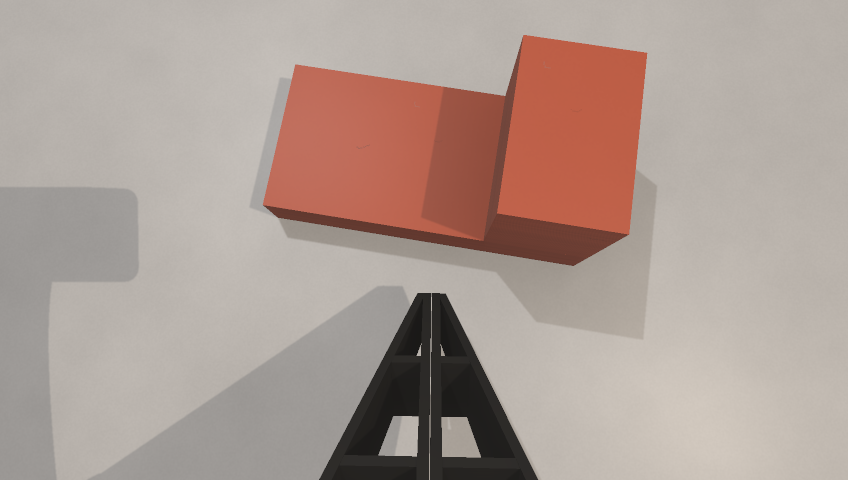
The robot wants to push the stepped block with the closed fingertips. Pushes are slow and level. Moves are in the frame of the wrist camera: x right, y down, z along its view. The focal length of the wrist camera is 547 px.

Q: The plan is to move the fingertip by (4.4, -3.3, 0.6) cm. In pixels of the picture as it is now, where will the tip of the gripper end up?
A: (571, 203)

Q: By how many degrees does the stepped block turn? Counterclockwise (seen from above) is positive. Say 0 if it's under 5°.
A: 21
